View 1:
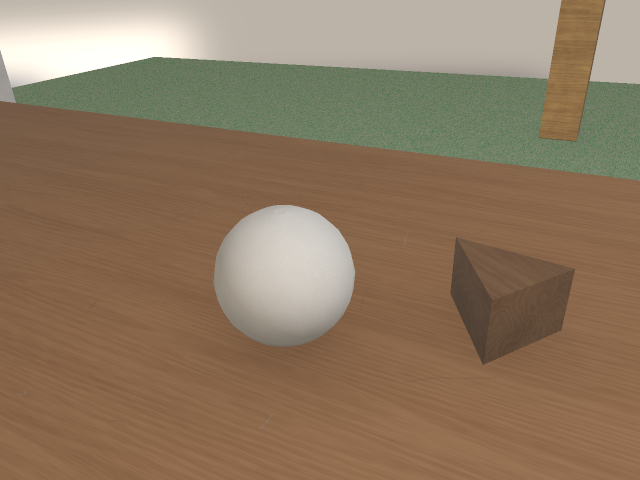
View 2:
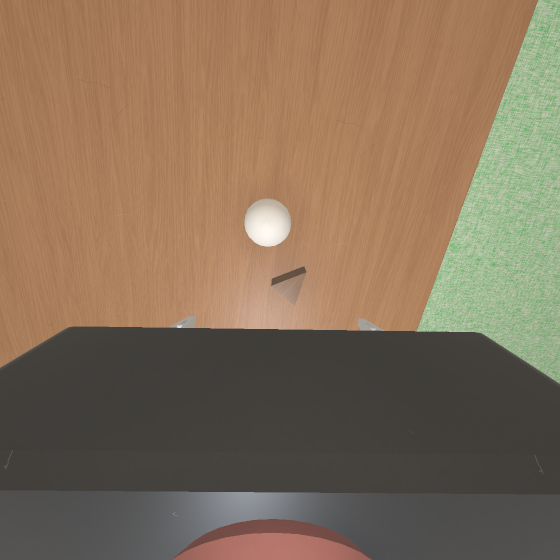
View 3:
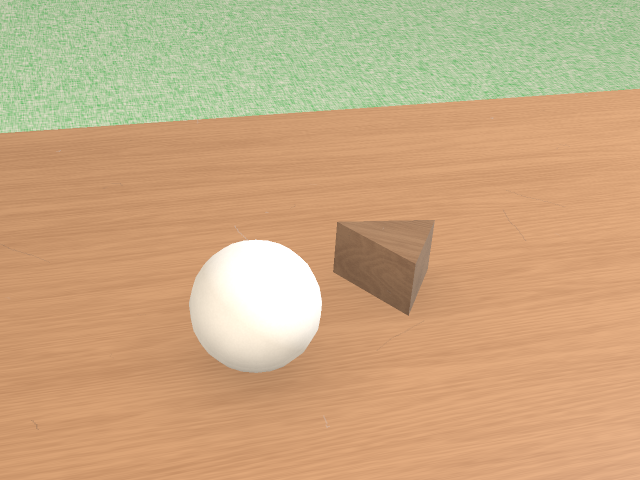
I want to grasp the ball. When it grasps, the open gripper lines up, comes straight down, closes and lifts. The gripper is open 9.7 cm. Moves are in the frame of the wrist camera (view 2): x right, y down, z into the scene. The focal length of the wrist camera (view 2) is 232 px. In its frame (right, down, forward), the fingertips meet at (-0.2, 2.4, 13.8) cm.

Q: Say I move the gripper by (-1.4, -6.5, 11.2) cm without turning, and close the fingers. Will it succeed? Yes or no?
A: No

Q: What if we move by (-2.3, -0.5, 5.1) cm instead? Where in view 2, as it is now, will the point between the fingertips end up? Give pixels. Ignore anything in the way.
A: (250, 303)

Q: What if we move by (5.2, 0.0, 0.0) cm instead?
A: (364, 320)

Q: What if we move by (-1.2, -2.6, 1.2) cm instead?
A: (259, 276)

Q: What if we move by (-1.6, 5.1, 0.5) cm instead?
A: (250, 402)
